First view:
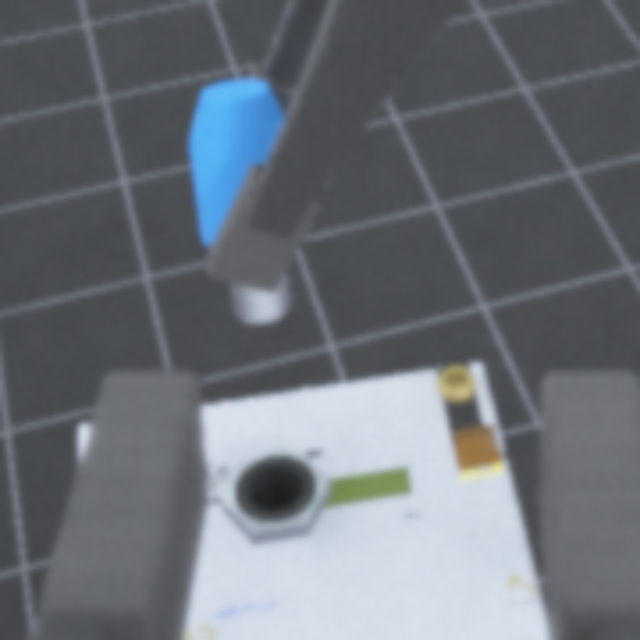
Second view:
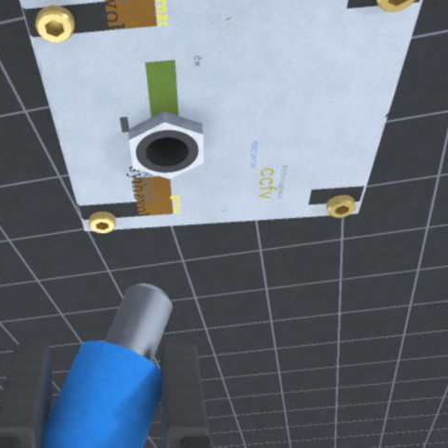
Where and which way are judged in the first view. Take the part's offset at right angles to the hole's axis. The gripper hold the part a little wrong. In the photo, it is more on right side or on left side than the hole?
Right side
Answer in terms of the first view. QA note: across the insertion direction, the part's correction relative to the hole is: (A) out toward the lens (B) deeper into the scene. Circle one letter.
A
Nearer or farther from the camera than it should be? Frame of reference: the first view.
farther
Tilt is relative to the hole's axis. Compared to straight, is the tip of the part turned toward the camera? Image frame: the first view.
Yes
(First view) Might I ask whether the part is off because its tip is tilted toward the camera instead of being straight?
Yes
